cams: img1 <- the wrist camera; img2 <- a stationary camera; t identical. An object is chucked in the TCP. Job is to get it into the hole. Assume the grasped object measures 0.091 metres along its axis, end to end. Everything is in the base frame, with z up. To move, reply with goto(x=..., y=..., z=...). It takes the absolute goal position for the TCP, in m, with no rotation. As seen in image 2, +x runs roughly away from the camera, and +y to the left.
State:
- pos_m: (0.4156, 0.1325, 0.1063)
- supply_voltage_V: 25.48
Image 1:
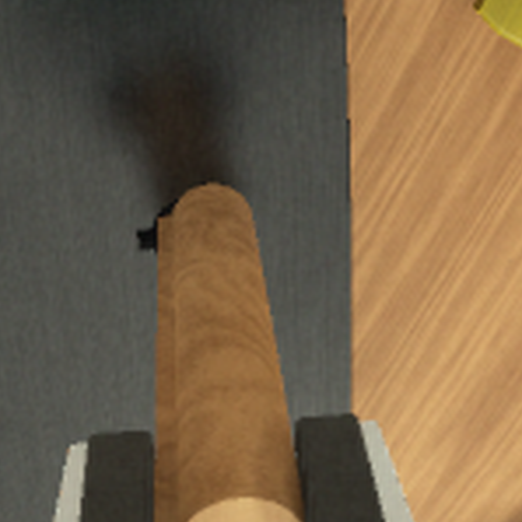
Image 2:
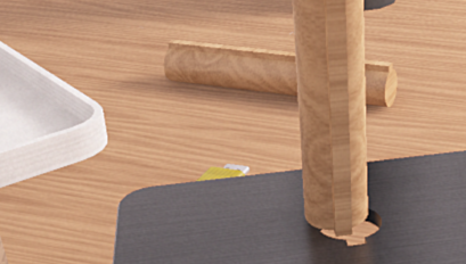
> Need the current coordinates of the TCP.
(0.4156, 0.1325, 0.1063)
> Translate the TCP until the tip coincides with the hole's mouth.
goto(x=0.4125, y=0.1293, z=0.1058)
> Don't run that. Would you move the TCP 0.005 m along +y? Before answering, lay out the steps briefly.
Now at (0.4156, 0.1325, 0.1063)
Move by (0.0000, 0.0050, 0.0000)
x: 0.4156 + 0.0000 = 0.4156
y: 0.1325 + 0.0050 = 0.1375
z: 0.1063 + 0.0000 = 0.1063
So: goto(x=0.4156, y=0.1375, z=0.1063)
